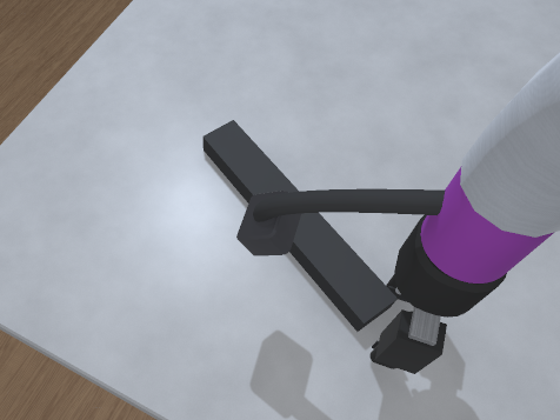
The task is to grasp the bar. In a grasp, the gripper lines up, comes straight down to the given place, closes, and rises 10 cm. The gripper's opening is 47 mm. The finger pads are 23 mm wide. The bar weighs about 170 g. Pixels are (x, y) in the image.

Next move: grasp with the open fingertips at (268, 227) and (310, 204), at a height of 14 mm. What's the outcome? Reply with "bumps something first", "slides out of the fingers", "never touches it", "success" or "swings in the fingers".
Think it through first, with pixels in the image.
Way in: clear.
The fingers overlap it by 8 mm from their tips.
Width at the pads: 37 mm
Once gripped, the pads press on it head-on.
Weight: about 170 g
Center of mass: (289, 216), 1 mm horizontally from the middle of where it's gripped
The pads can hold that.
Answer: success
